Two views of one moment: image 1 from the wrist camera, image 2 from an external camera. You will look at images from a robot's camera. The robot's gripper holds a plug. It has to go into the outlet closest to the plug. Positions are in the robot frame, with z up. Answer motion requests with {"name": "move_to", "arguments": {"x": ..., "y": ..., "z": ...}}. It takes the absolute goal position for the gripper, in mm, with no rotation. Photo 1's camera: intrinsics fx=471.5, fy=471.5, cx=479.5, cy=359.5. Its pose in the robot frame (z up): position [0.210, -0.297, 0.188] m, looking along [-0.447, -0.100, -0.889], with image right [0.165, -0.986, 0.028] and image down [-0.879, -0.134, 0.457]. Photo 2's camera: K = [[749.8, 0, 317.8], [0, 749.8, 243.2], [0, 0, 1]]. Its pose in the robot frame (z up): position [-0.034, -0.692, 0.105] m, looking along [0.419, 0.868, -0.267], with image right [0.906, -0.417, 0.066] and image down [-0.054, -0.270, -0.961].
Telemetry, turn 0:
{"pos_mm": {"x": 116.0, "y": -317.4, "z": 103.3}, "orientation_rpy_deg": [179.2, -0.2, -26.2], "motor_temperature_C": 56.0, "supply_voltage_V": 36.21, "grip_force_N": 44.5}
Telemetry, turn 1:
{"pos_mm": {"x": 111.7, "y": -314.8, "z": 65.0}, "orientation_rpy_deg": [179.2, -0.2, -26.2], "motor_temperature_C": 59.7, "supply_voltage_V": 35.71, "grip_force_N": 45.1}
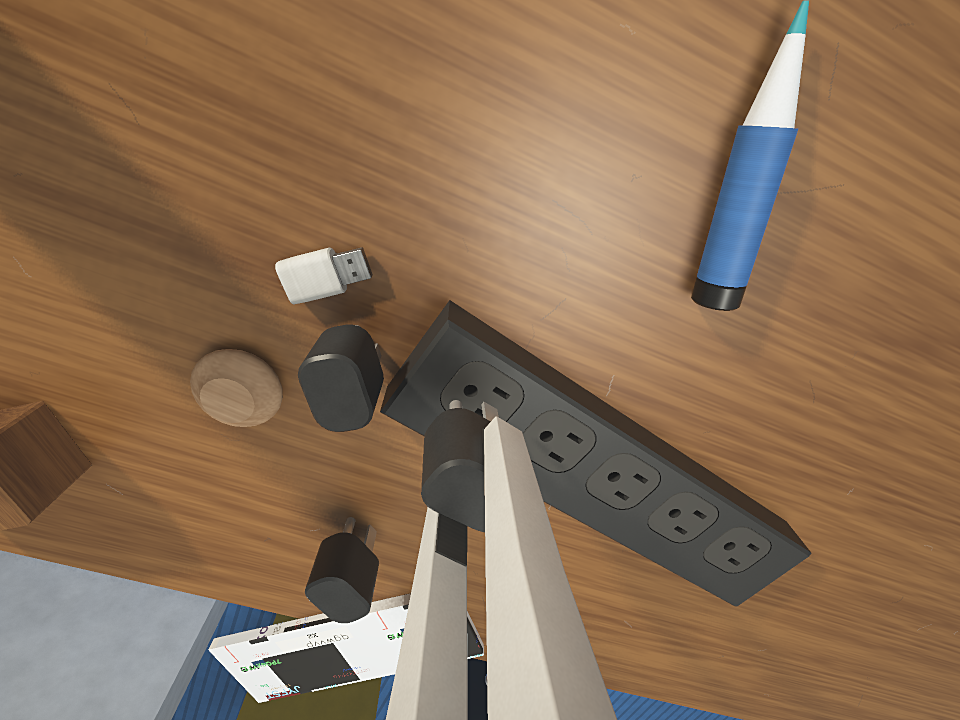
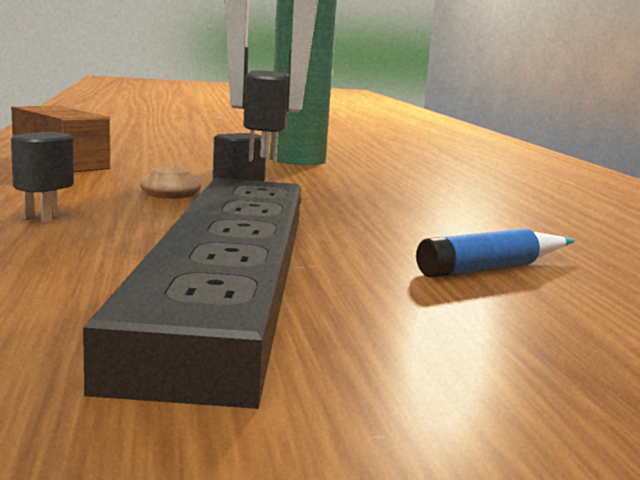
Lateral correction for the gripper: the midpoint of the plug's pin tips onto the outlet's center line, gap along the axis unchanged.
{"name": "move_to", "arguments": {"x": 108.7, "y": -321.1, "z": 65.0}}
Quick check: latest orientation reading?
[179.2, -0.2, -26.2]
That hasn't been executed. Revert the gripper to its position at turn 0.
{"name": "move_to", "arguments": {"x": 116.0, "y": -317.4, "z": 103.3}}
